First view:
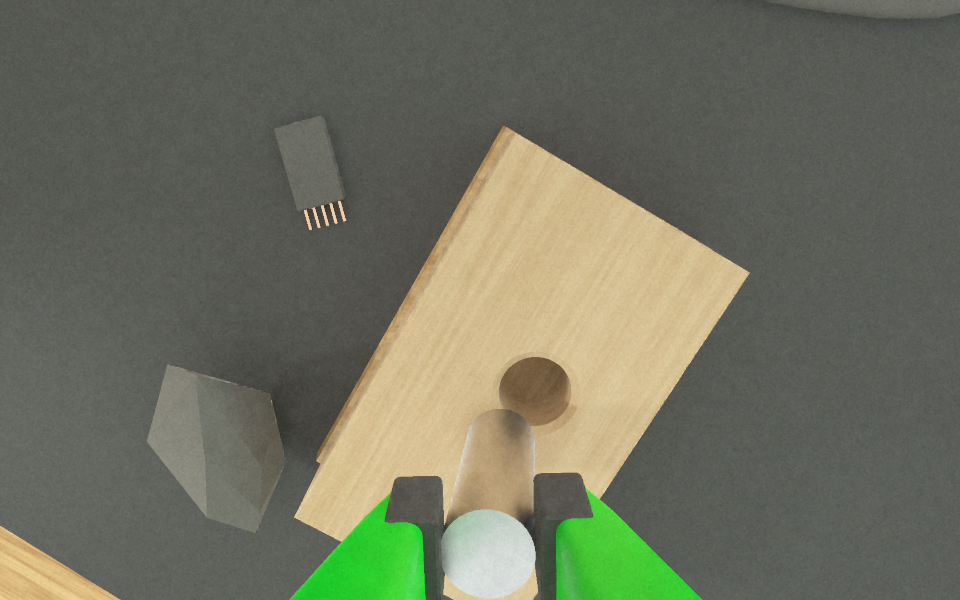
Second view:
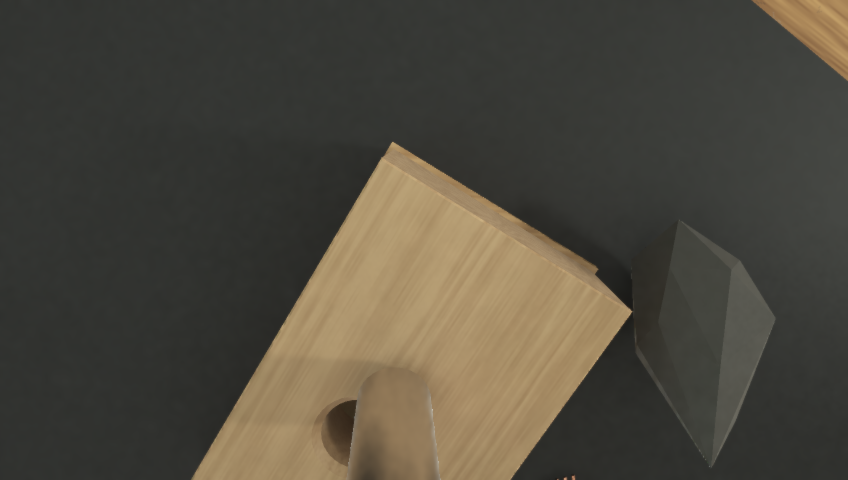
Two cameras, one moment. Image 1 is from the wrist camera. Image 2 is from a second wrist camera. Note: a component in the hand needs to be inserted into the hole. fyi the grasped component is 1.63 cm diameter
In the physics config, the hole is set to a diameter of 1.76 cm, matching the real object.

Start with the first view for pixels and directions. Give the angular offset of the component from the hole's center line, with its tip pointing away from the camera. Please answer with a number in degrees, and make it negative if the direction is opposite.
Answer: 2.4
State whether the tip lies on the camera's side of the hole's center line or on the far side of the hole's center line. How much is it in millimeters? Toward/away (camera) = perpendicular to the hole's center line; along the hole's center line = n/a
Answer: far side, 9.6 mm
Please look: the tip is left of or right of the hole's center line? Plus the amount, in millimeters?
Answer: left, 9.9 mm
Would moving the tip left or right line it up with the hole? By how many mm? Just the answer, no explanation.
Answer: right, 9.9 mm
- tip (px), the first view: (500, 441)
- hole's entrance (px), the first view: (535, 394)
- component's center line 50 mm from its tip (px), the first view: (488, 545)
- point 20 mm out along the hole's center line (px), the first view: (542, 425)
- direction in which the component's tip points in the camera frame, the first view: [0.07, -0.18, 0.98]
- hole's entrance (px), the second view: (357, 438)
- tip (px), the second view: (394, 401)
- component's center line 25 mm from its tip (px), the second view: (393, 472)
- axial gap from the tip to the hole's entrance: 2.5 mm
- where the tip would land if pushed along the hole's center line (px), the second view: (395, 396)
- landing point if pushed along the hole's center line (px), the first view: (500, 437)
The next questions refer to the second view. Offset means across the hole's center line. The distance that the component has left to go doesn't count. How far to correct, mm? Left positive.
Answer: 6.3 mm
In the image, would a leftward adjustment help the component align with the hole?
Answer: Yes
